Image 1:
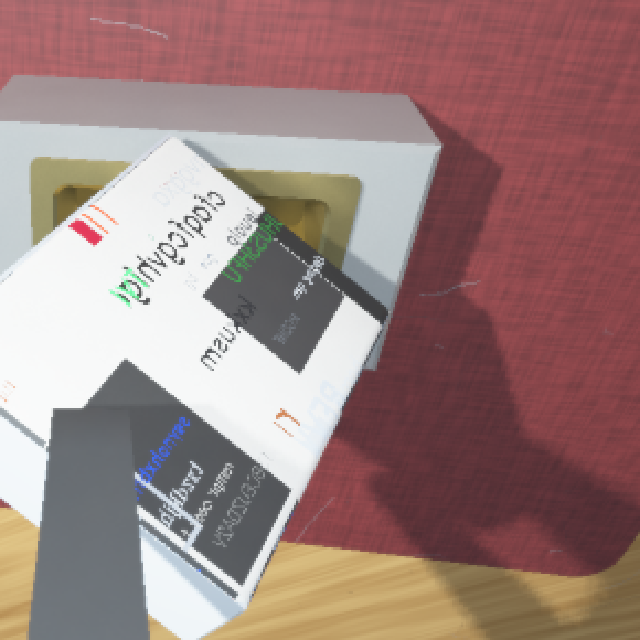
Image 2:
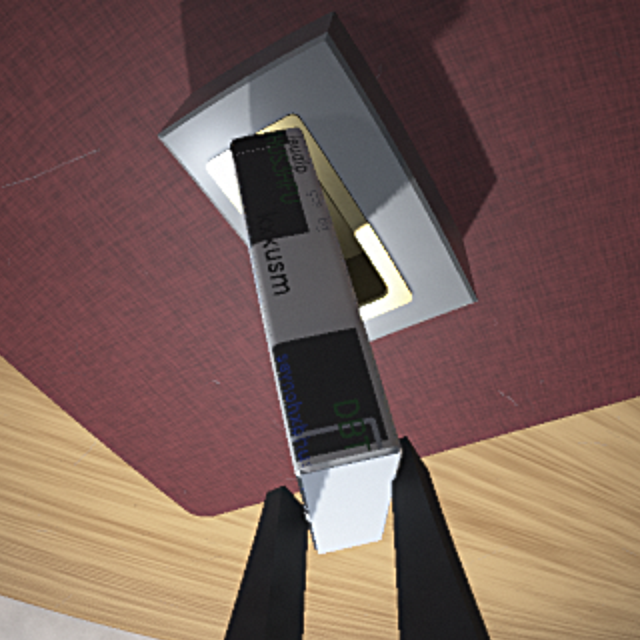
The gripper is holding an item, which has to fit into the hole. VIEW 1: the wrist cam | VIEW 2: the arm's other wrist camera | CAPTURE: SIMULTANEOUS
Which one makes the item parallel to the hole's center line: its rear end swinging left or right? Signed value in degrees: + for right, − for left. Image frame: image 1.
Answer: 21.9
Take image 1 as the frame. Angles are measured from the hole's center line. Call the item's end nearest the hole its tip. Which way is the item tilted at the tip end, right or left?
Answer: Right
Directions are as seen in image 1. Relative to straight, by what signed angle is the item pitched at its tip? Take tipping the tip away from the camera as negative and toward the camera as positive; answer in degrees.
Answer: +2.2°
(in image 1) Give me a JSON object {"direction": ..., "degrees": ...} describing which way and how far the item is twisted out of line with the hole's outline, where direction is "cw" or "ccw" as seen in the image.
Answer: {"direction": "cw", "degrees": 27.3}
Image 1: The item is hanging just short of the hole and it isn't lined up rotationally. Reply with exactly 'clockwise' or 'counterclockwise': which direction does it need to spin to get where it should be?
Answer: counterclockwise
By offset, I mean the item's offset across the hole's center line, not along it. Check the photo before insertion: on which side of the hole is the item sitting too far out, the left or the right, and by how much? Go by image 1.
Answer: The right, 20.4 mm
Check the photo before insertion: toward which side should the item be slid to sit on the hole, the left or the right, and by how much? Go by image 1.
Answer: The left, 20.4 mm
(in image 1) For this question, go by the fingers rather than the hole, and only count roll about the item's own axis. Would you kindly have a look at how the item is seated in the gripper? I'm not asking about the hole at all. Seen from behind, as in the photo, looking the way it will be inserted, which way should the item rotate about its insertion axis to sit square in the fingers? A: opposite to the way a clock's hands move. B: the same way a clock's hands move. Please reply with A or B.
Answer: A
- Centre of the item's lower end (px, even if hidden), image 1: (259, 251)
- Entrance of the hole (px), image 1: (186, 235)
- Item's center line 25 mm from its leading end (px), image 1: (226, 294)
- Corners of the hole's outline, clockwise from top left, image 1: (56, 187), (328, 204), (312, 281), (57, 263)
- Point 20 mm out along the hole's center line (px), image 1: (184, 264)
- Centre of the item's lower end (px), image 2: (276, 215)
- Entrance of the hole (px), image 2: (316, 234)
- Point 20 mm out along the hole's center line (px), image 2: (312, 261)
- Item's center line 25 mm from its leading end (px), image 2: (289, 267)
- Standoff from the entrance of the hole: 14.5 mm
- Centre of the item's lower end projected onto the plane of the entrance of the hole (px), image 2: (281, 197)
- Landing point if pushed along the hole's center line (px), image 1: (257, 230)
